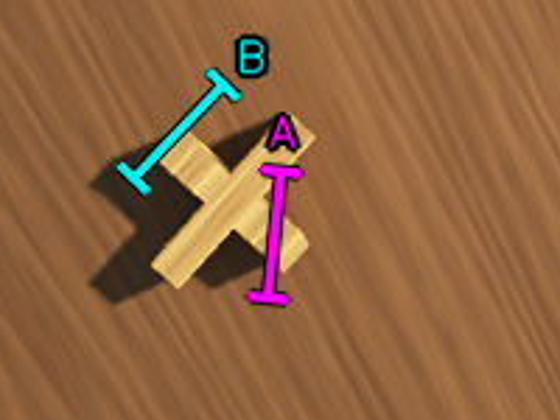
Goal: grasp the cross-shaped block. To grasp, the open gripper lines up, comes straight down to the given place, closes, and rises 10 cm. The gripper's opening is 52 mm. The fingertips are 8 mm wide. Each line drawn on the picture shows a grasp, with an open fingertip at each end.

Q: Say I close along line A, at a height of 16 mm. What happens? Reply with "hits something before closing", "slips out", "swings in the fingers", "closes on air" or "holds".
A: hits something before closing
